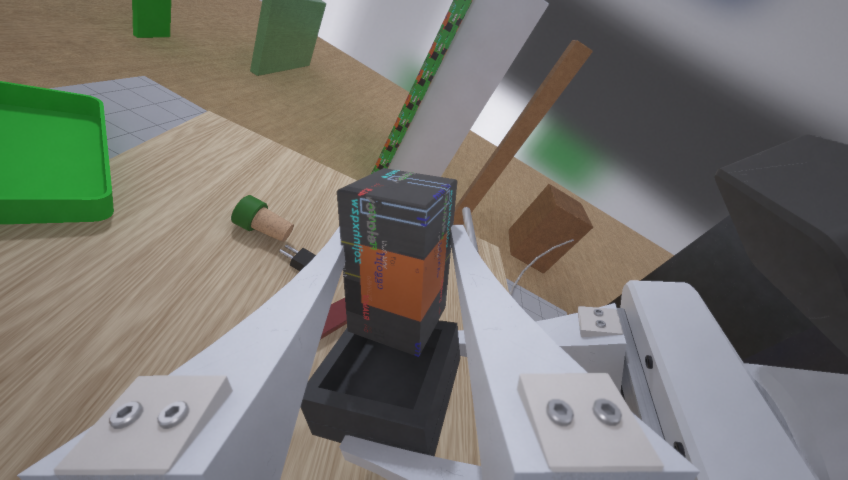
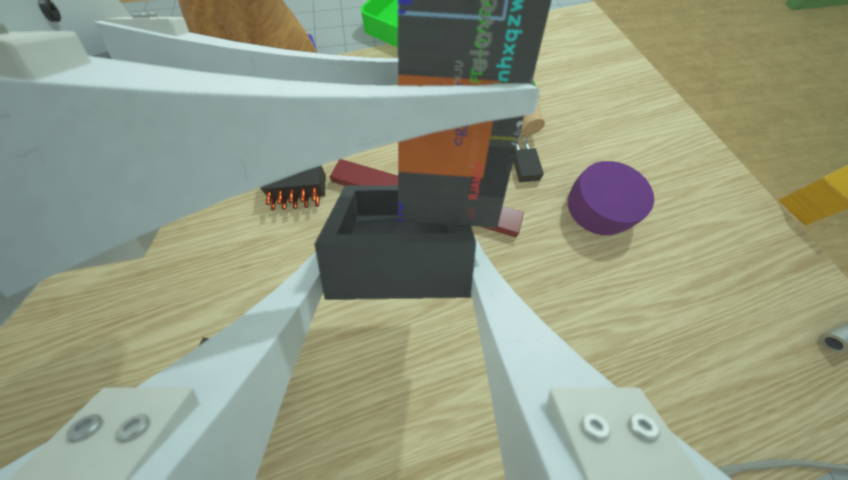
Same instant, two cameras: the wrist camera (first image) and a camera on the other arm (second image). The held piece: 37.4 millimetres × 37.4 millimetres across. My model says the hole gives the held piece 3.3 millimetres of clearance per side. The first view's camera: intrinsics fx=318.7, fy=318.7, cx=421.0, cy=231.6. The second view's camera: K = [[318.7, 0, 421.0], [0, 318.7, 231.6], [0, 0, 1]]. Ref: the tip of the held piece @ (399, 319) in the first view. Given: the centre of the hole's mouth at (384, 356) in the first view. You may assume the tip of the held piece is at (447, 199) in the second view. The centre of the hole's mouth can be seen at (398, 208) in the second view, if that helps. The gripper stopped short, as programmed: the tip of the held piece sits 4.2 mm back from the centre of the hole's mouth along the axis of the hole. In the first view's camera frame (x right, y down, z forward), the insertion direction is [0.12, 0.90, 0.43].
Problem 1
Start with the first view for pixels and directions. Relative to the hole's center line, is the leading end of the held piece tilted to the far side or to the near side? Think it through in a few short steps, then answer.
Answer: Leading end at (399, 319)
50 mm back along its center line: (400, 232)
If it were straight, that would be at (383, 232)
The difference has a component of 2.1 px to the near side
At about 0.95 px/mm, that's 2.1 / 0.95 = 2.2 mm
Its back end leans asin(2.2 / 50) = 3° that way, so its leading end points to the far side
Answer: far side
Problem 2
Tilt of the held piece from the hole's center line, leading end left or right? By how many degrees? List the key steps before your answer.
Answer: Leading end at (399, 319)
50 mm back along its center line: (400, 232)
If it were straight, that would be at (383, 232)
The difference has a component of 16.9 px right
At about 2.25 px/mm, that's 16.9 / 2.25 = 7.5 mm
Its back end leans asin(7.5 / 50) = 9° that way, so its leading end points left
Answer: left, 9 degrees
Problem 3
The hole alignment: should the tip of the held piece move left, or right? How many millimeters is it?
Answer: left, 10.5 mm
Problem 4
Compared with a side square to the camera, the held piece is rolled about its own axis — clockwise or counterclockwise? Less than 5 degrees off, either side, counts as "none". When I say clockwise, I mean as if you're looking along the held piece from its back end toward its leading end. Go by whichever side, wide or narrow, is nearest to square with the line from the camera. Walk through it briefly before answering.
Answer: Across its leading end, its midline runs from (369, 309) to (432, 330)
Square to the camera, that would run from (364, 319) to (434, 319)
So it's rolled about 25° clockwise
Answer: clockwise
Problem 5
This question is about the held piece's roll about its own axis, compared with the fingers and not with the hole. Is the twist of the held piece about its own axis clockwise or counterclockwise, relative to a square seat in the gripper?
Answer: clockwise
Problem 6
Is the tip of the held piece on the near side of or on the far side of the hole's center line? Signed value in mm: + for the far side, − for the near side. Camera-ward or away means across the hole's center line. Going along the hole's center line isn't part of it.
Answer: 17.6
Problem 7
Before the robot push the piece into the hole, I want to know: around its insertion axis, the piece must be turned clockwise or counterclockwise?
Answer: Counterclockwise
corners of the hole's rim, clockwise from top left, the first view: (364, 318), (442, 329), (413, 409), (317, 387)
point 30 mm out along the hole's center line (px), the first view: (373, 304)
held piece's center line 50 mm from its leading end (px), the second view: (461, 68)
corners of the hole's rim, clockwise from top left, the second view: (355, 190), (445, 189), (456, 233), (336, 234)
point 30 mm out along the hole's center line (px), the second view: (396, 137)
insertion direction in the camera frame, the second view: [0.00, 0.88, 0.48]
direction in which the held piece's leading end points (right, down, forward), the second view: [-0.04, 0.79, 0.61]
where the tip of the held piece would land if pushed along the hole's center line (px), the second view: (446, 208)
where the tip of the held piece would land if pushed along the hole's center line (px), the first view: (400, 325)
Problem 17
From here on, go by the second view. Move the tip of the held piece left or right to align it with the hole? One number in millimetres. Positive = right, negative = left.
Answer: -20.4
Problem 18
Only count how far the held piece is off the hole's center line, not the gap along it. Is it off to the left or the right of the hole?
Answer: right
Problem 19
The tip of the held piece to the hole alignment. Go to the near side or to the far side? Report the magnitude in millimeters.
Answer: near side, 0.7 mm
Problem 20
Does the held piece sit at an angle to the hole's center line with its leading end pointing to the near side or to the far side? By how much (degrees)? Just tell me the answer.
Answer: far side, 9 degrees
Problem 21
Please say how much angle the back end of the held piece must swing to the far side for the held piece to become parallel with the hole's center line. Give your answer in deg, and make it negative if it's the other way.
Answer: 9
